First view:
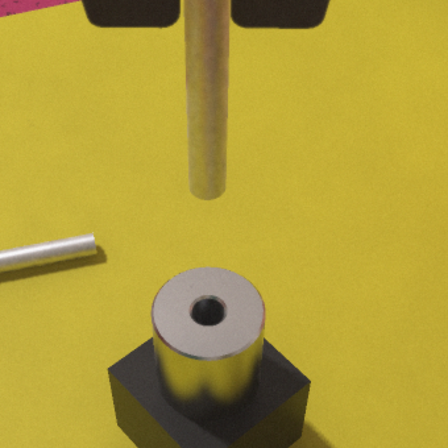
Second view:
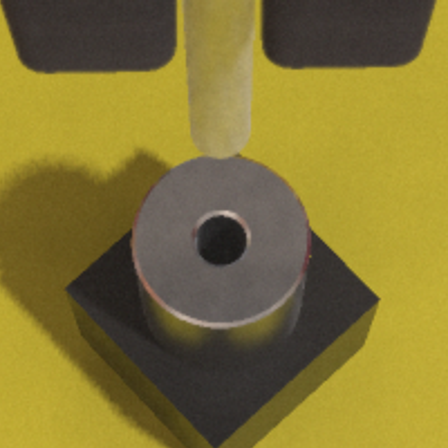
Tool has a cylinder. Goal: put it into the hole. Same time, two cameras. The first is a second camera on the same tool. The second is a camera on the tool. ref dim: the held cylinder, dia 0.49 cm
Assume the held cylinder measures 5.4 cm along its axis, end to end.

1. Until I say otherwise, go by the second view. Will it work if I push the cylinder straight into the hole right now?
Yes. It's lined up and straight, so guide it straight in.
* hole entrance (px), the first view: (208, 310)
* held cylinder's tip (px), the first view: (207, 186)
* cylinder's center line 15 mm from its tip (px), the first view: (207, 98)
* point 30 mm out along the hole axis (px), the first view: (207, 176)
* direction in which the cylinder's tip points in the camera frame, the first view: [0.02, 0.58, 0.82]
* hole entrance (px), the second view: (221, 239)
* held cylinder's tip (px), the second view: (220, 129)
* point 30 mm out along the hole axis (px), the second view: (219, 119)
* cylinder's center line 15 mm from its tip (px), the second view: (219, 48)
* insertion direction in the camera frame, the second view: [0.02, 0.12, 0.99]
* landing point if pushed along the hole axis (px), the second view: (221, 239)
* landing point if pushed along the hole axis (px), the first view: (207, 310)
